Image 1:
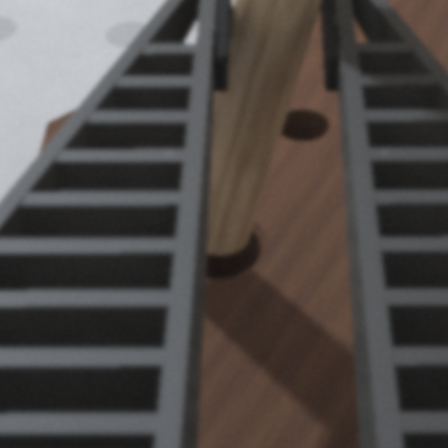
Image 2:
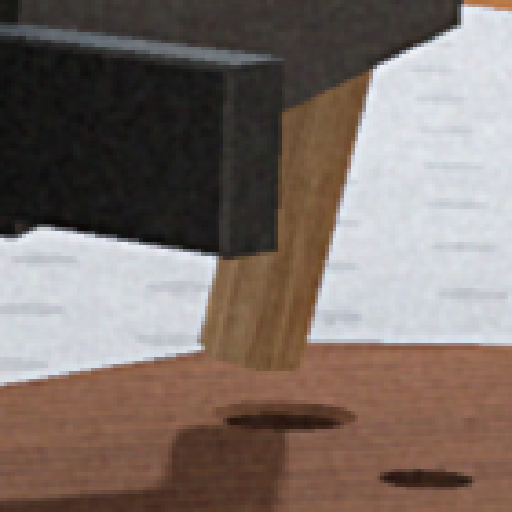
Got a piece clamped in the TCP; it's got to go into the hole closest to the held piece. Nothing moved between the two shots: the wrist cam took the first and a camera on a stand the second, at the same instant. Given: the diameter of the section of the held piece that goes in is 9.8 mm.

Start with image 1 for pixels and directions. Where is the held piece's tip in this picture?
(212, 228)
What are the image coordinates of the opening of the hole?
(217, 243)
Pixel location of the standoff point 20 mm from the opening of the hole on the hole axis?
(213, 124)
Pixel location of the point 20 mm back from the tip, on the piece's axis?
(247, 106)
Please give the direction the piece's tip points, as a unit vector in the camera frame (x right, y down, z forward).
[-0.23, 0.83, 0.50]
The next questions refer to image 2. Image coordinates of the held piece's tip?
(250, 351)
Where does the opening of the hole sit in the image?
(283, 415)
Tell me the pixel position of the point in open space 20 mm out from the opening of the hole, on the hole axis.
(291, 202)
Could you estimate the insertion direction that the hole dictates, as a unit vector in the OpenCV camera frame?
[-0.01, 0.96, 0.26]
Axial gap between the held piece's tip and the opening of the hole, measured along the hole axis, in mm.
6.6 mm
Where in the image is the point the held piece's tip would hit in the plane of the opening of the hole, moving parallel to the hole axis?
(248, 421)
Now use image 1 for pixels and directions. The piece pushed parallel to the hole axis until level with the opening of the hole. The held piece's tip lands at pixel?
(213, 266)
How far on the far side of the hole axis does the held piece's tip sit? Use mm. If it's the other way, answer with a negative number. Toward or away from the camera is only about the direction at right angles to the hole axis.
-4.5
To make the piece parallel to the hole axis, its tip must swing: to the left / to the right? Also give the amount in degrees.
Right, 14 deg
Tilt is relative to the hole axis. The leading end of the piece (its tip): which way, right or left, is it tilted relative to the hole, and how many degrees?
Left, 14°
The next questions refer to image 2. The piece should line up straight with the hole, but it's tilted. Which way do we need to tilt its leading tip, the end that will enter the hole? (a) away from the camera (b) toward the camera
b
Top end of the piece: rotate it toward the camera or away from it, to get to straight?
Away
